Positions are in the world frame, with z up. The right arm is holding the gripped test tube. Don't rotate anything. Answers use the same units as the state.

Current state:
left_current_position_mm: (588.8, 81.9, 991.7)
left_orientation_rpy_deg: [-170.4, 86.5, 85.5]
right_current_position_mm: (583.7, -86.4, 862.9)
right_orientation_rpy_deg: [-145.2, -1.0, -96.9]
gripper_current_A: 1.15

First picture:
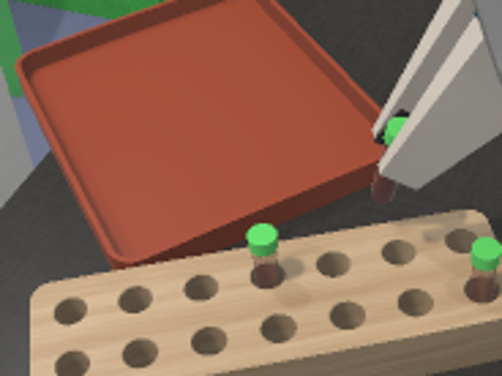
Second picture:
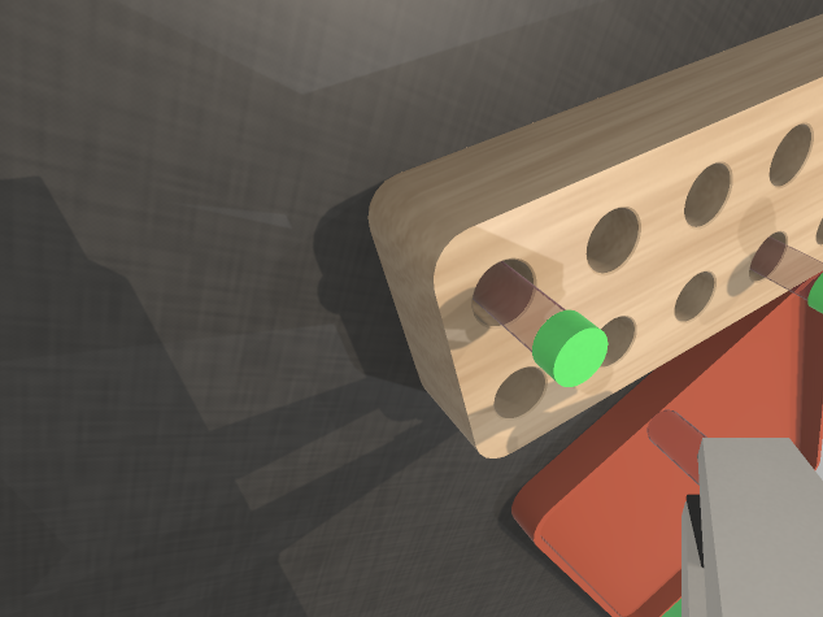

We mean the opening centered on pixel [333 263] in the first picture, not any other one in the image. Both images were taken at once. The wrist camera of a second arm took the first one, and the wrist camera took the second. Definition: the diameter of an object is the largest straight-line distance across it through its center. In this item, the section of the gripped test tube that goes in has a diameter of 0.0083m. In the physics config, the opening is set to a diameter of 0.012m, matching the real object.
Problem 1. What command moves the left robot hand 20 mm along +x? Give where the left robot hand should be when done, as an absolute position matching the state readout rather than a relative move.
(608.8, 81.9, 991.7)
